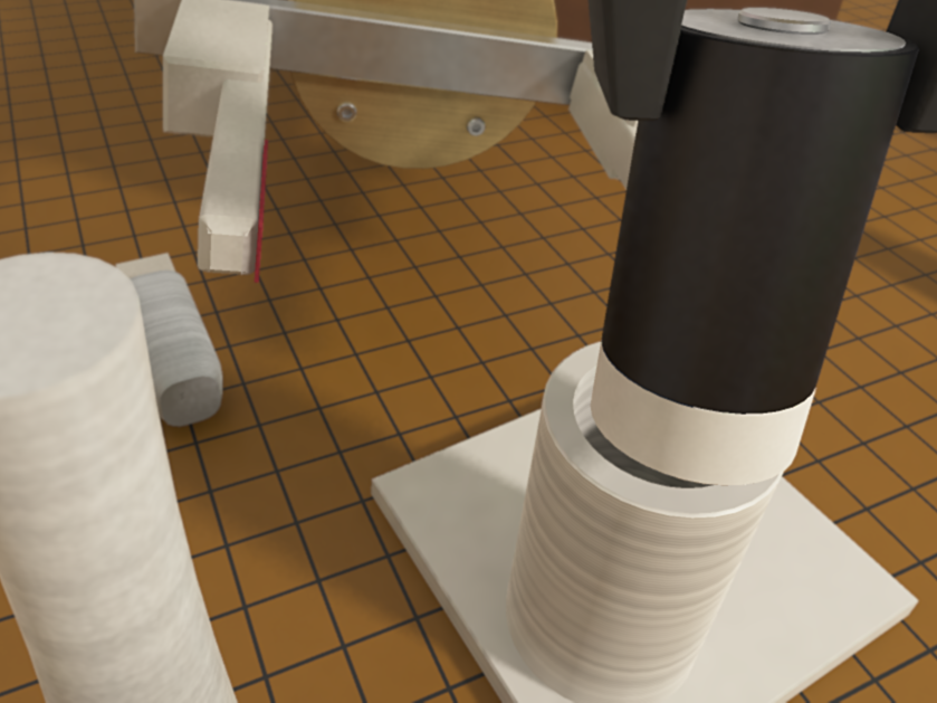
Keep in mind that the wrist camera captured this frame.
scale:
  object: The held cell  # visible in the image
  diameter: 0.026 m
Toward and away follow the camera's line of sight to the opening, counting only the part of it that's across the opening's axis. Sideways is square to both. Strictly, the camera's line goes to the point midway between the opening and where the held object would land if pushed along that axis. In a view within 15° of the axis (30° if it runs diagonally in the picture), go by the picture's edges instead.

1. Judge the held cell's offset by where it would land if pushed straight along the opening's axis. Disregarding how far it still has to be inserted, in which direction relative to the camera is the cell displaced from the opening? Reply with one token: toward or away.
toward
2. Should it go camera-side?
No.
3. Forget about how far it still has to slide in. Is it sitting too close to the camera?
Yes
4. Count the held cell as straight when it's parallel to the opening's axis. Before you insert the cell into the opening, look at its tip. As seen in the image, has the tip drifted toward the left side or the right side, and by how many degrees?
The right side, 4.5 degrees
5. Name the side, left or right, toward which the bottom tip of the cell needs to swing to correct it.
left
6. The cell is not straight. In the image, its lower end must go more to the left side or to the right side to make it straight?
left
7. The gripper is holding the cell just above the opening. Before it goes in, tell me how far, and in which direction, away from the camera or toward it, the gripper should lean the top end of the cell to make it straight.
10.7 degrees, toward the camera
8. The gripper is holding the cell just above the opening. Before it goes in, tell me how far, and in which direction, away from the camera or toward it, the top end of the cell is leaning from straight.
10.7 degrees, away from the camera
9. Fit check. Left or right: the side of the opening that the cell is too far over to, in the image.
Right
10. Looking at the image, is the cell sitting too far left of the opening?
No
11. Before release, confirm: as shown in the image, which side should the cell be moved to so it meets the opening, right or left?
Left
